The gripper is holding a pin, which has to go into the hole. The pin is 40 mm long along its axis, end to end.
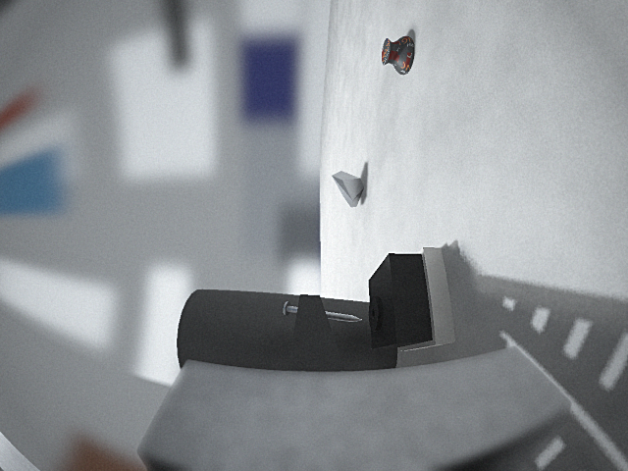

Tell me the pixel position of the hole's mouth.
(373,313)
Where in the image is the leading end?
(361,319)
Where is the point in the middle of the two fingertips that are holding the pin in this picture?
(309,308)
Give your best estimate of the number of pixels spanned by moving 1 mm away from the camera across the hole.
0.5
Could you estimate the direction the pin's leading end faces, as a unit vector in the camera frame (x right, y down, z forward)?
[0.94, 0.05, -0.34]
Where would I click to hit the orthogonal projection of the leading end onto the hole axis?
(360,314)
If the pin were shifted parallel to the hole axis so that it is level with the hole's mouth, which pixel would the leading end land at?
(375,319)
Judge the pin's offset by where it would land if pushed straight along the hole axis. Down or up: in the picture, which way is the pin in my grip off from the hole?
down
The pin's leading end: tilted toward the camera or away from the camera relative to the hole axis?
toward
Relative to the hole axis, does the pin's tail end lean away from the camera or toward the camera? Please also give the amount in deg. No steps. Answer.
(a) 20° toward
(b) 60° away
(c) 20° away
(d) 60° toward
c
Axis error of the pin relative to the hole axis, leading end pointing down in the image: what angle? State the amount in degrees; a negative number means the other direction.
8
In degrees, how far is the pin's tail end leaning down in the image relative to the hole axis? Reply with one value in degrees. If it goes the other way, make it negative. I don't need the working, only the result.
-8
